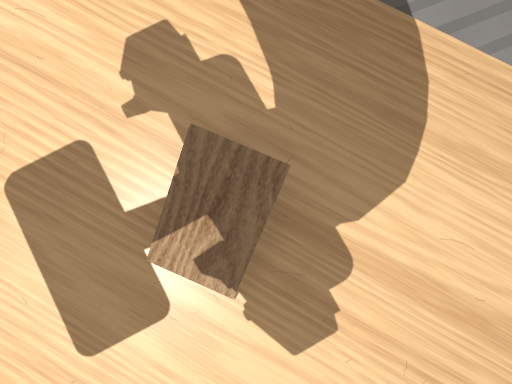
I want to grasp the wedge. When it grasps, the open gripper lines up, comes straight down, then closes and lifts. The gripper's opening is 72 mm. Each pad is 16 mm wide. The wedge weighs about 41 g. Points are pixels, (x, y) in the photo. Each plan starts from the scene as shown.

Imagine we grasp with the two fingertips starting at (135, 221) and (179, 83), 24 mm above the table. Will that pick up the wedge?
No

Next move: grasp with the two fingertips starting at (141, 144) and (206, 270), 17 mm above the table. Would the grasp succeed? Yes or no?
No
